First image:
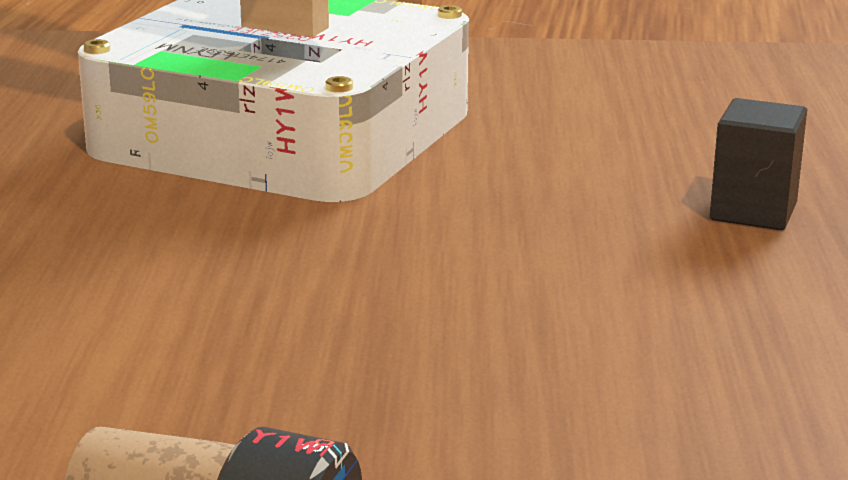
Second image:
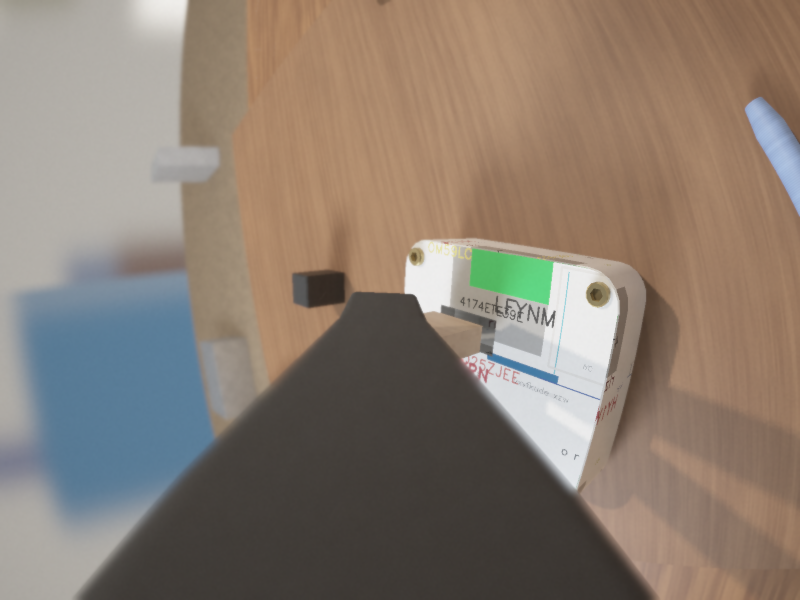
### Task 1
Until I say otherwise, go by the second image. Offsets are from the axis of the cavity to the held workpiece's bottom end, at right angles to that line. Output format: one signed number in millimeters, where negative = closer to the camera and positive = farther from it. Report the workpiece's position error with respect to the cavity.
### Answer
-1
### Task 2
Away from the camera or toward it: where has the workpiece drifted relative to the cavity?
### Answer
Toward it
